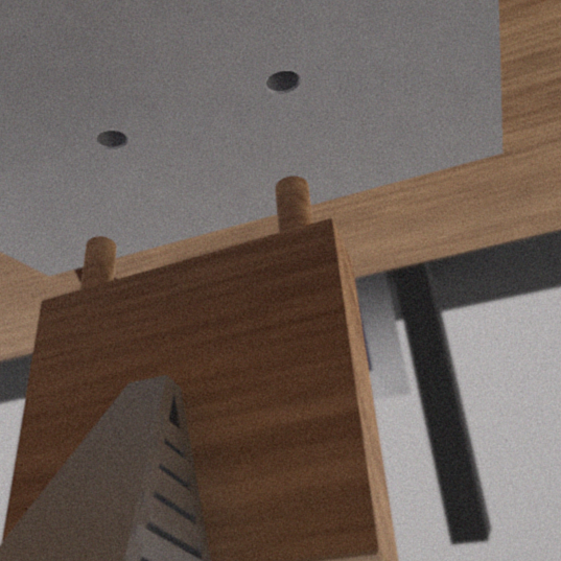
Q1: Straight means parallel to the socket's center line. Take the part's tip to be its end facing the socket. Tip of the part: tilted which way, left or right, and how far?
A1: 5° to the right
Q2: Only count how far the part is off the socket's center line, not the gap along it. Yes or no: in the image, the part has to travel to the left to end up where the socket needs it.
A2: No
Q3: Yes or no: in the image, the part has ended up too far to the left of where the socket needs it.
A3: Yes
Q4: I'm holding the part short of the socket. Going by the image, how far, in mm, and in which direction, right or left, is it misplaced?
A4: 2.4 mm, left
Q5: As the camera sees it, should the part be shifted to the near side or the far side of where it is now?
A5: the far side
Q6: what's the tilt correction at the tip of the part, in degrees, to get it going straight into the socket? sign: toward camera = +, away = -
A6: +15°
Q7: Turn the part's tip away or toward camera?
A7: toward
